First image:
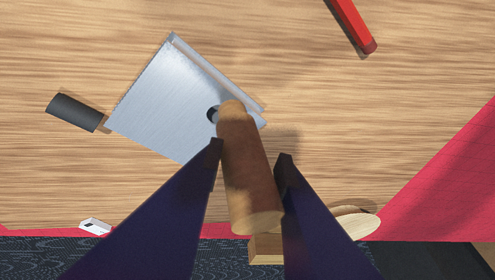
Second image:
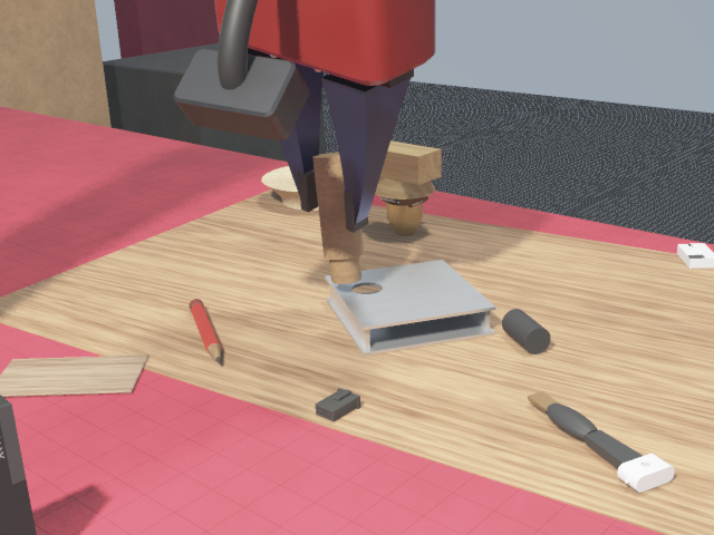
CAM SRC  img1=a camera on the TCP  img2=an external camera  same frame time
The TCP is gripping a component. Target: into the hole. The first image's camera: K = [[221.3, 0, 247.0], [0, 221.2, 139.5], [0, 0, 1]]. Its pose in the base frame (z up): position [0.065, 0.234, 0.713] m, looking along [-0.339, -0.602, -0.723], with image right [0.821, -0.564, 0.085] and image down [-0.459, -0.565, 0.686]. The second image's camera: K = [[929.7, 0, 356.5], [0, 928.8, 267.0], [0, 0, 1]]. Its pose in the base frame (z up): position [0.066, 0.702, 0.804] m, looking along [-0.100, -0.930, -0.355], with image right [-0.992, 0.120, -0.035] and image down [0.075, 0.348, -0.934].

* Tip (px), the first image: (231, 110)
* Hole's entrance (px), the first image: (220, 115)
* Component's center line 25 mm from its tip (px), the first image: (238, 136)
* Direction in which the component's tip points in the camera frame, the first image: [-0.20, -0.73, 0.65]
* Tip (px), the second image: (346, 280)
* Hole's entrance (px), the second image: (367, 288)
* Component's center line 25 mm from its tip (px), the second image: (342, 241)
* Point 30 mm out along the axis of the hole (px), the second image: (365, 243)
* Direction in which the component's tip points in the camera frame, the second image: [0.10, 0.97, 0.23]
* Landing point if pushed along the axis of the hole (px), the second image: (347, 291)
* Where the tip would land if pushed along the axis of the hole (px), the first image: (231, 103)
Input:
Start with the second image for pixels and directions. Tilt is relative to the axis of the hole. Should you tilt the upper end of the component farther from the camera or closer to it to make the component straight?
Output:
closer
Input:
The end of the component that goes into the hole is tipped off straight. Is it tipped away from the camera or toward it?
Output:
toward
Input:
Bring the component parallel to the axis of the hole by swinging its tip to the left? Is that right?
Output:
Yes
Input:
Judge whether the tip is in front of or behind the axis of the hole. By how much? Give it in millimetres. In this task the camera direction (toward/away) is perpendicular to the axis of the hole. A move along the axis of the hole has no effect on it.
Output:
5 mm in front
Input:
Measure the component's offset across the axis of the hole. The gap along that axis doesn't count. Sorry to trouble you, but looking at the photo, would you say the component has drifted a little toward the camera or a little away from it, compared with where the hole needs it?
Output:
toward
